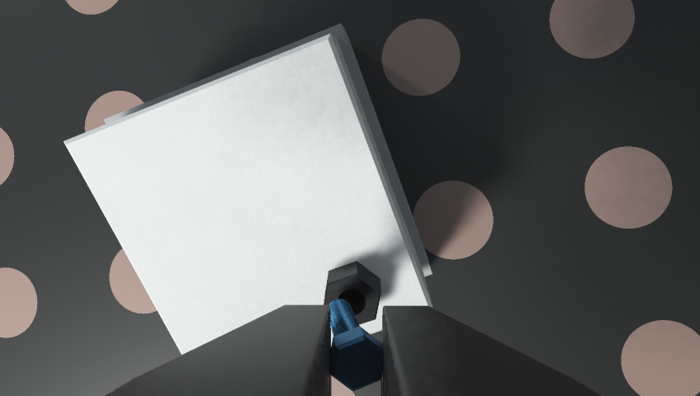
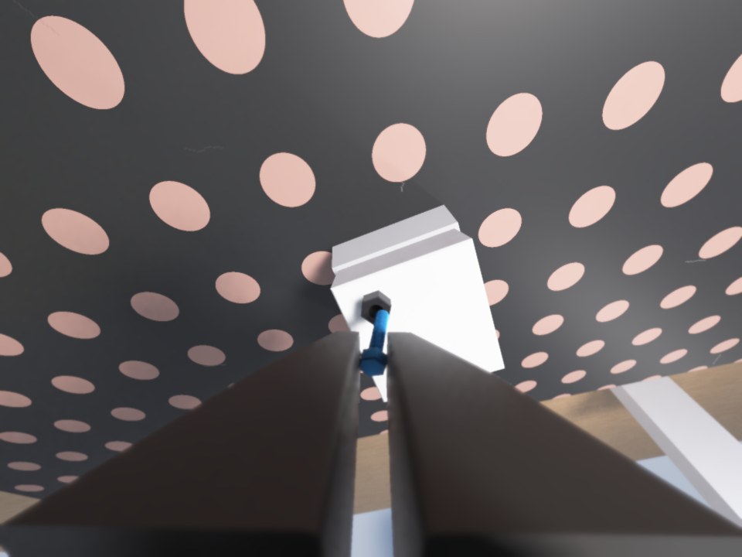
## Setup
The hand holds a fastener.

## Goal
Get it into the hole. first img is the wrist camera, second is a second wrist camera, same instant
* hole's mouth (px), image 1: [351, 302]
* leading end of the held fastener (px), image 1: [339, 310]
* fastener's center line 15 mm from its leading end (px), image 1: [349, 339]
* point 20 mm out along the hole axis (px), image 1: [350, 361]
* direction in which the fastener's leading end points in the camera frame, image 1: [-0.14, -0.12, 0.98]
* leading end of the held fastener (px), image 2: [382, 315]
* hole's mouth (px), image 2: [376, 311]
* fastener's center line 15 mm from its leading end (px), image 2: [376, 344]
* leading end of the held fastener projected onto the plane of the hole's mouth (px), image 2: [382, 311]
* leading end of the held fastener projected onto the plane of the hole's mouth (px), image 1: [339, 302]
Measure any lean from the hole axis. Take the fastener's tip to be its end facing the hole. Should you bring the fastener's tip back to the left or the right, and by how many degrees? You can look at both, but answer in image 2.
The left, 9.4°
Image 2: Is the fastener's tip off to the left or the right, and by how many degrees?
The right, 9.4°
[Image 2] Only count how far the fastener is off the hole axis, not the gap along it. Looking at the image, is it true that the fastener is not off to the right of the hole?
No
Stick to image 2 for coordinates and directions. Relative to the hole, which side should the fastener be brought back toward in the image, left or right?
Left
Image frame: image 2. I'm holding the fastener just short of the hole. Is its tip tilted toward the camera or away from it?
Toward the camera.
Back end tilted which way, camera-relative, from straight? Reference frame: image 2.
Away from the camera.
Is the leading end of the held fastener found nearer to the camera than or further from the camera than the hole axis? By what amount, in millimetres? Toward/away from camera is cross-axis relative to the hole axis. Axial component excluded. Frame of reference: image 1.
further, 0.2 mm
